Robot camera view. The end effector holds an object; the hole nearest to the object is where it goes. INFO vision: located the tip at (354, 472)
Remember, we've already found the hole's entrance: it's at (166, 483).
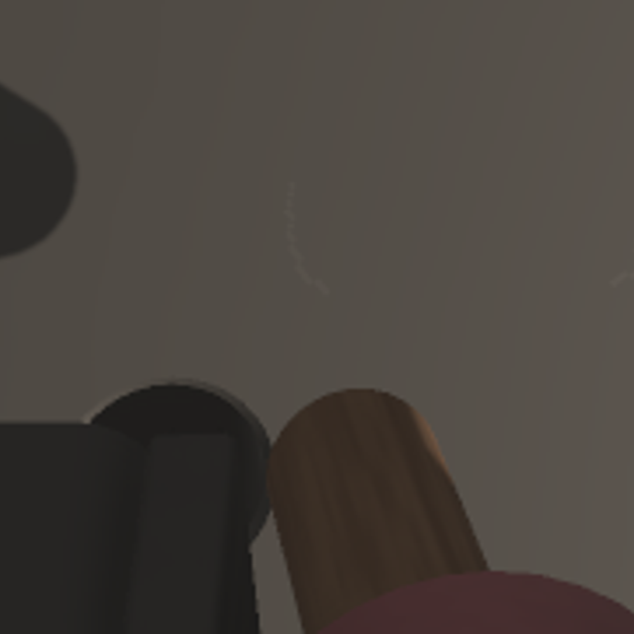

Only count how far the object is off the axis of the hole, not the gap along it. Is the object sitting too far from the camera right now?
No
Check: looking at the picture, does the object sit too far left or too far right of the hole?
Too far right
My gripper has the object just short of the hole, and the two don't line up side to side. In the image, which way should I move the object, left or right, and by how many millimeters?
Left, 5.9 mm
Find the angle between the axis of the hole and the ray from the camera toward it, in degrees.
22
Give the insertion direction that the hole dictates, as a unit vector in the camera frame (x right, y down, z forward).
[-0.22, -0.12, 0.97]
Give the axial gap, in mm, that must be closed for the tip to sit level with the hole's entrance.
8.4 mm
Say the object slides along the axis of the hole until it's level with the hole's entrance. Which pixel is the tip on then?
(322, 381)
